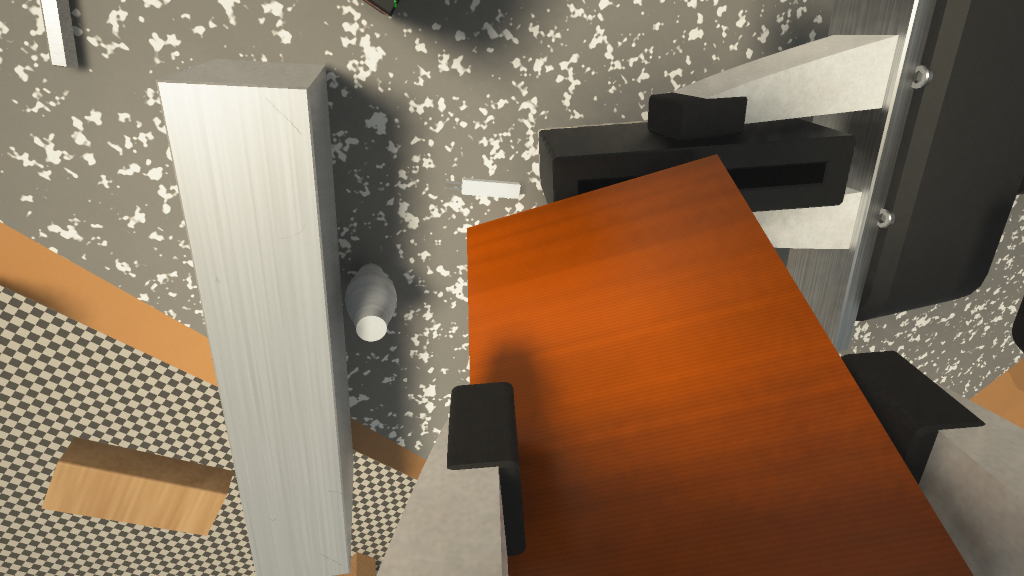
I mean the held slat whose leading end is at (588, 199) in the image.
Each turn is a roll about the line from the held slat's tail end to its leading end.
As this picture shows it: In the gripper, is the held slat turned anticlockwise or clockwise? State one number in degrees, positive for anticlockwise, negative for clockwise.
15

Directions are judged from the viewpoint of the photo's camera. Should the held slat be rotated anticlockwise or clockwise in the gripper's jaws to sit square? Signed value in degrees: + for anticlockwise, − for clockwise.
-15

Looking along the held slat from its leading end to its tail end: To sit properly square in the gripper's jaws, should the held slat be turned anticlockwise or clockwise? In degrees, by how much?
15° anticlockwise

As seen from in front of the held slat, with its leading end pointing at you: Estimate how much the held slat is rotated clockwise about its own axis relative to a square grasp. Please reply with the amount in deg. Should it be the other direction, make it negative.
15
